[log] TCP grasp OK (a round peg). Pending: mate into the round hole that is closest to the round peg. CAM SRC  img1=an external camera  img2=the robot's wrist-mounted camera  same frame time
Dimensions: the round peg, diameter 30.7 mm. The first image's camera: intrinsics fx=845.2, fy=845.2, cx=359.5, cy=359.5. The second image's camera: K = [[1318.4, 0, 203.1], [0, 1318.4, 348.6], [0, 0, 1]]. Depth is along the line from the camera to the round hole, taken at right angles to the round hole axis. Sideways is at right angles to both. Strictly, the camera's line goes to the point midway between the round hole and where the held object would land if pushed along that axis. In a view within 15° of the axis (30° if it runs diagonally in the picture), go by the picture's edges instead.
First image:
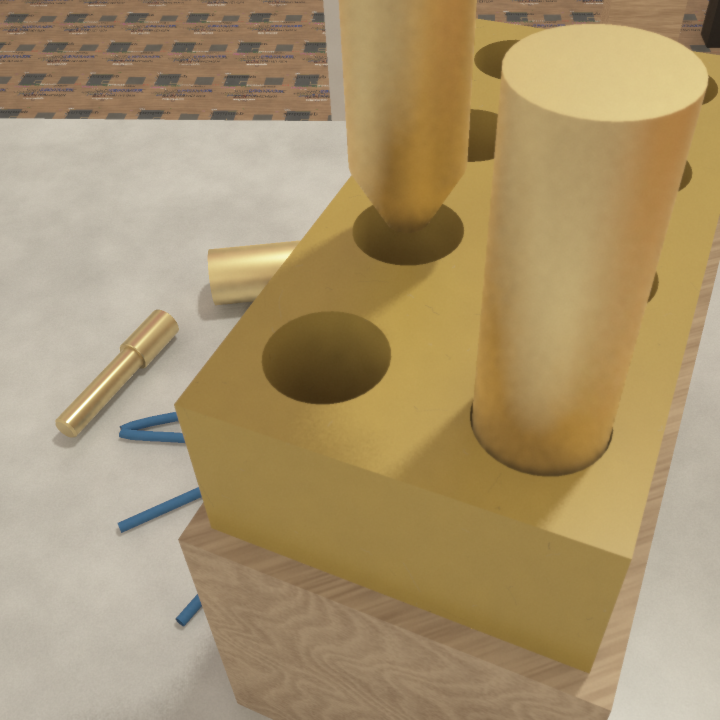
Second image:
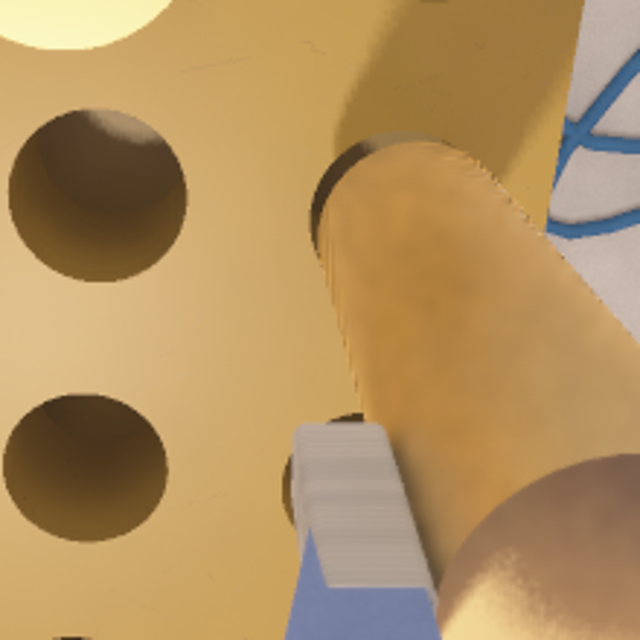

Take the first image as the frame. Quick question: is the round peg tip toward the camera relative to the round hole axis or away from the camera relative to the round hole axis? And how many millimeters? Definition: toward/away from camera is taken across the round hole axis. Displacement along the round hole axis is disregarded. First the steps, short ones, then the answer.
The first image: tip at (407, 219), round hole at (408, 229)
The second image: tip at (398, 206), round hole at (398, 219)
Let g be the gap along the axis, d the offset away from the first image's camera, and s the offset to the right in the first image
s ≈ -0.1 mm
In the first image it looks 2.7 mm out along the axis: 0.79 g + 0.61 d = 2.7
In the second image it looks -1.9 mm out along the axis: 0.3 g + 0.94 d - 0.18 s = -1.9
Solving: g = 6.6 mm, d = -4.2 mm
So: Toward, 4.2 mm
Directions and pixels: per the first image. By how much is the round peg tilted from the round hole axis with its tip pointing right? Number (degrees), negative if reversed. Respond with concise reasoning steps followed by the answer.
Tip at (407, 219)
50 mm back along its center line: (407, 44)
If it were straight, that would be at (407, 44)
The difference has a component of 0.2 px left
At about 4.32 px/mm, that's 0.2 / 4.32 = 0.0 mm
Its back end leans asin(0.0 / 50) = 0° that way
So: 0
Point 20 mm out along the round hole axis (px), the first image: (408, 169)
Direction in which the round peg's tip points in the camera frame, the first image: [0.04, 0.69, 0.72]
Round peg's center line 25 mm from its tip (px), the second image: (420, 248)
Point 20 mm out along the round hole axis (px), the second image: (415, 251)
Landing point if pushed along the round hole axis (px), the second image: (393, 197)
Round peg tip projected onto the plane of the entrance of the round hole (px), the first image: (407, 238)
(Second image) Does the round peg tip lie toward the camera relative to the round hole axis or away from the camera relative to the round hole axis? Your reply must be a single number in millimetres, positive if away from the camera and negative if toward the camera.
-4.0
